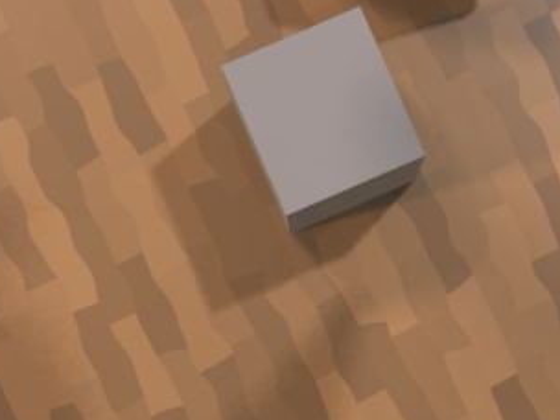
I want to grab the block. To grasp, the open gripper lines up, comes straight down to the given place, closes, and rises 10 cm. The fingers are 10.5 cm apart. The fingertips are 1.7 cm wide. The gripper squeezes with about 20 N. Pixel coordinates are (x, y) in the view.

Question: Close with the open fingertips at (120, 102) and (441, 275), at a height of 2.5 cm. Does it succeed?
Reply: No
